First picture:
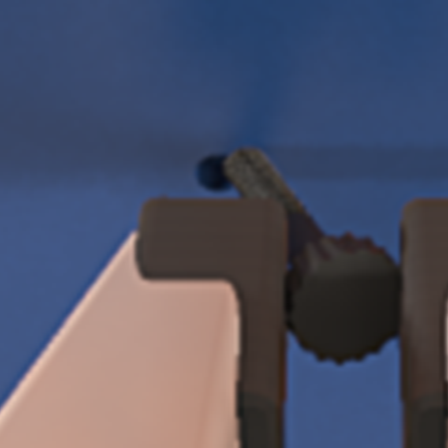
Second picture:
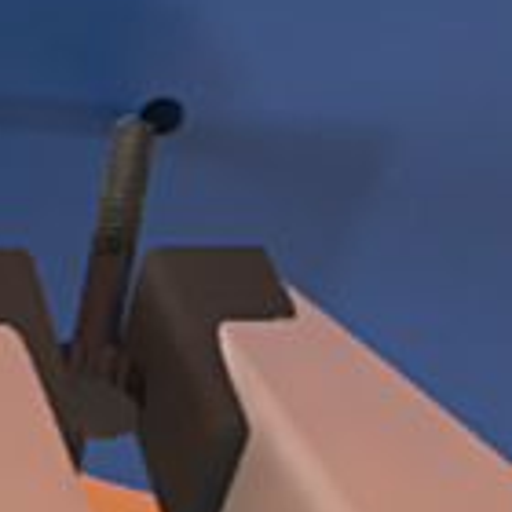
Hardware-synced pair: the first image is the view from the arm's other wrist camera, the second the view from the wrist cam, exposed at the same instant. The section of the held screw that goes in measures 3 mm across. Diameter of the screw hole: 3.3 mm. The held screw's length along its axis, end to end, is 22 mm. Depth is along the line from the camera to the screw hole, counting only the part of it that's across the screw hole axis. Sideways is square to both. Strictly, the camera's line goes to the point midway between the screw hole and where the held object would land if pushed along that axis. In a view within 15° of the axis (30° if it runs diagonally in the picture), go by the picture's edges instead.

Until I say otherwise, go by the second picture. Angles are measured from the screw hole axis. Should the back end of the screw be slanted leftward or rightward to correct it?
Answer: It should be slanted rightward.

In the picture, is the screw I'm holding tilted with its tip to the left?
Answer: No

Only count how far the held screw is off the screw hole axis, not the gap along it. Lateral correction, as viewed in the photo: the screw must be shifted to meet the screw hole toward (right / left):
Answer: Right

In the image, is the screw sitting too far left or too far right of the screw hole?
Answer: Left

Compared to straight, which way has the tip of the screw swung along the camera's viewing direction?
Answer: Toward the camera
